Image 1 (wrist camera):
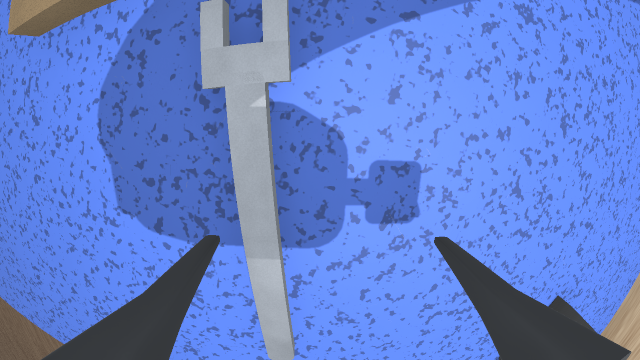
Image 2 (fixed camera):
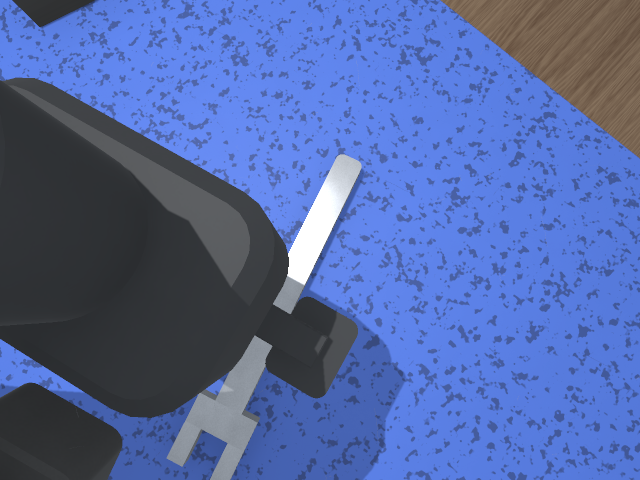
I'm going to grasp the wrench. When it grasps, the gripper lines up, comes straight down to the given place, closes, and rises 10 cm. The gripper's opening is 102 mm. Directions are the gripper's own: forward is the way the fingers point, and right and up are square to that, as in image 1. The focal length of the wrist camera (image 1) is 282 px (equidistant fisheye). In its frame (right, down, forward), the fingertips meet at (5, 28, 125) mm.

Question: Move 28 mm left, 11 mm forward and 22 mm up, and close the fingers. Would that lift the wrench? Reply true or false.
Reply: false

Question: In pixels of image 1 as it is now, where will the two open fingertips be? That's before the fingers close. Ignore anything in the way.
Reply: (169, 185) and (378, 189)
